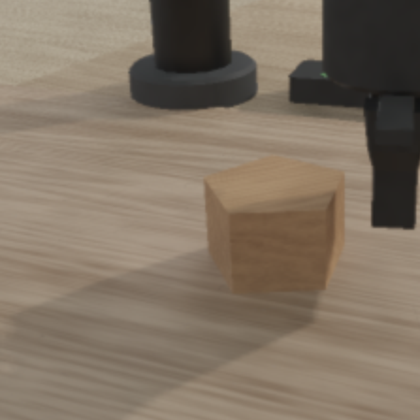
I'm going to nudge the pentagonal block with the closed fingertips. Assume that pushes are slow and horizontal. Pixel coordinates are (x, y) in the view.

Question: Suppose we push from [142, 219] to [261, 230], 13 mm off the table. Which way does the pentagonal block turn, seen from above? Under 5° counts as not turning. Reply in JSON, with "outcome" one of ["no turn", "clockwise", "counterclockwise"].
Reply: {"outcome": "no turn"}

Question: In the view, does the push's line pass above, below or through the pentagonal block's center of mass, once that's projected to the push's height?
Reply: Through it
